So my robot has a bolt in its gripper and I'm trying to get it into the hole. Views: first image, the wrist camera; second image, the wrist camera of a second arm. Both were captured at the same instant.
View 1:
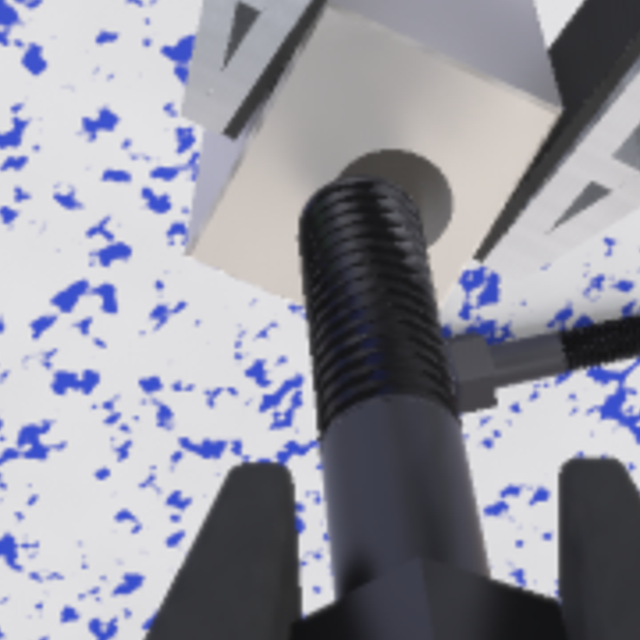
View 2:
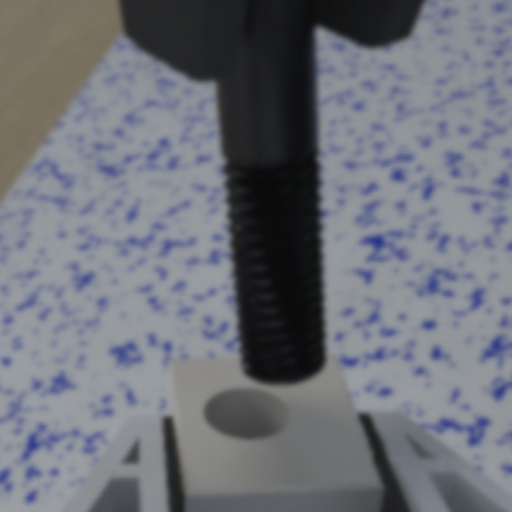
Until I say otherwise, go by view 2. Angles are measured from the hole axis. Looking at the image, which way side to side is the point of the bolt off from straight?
Right
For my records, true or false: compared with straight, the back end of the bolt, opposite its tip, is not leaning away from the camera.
False
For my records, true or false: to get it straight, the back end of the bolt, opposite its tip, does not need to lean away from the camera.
True
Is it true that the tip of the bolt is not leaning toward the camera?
No
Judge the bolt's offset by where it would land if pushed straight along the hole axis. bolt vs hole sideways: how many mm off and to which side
4.5 mm, right
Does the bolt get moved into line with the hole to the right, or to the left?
left
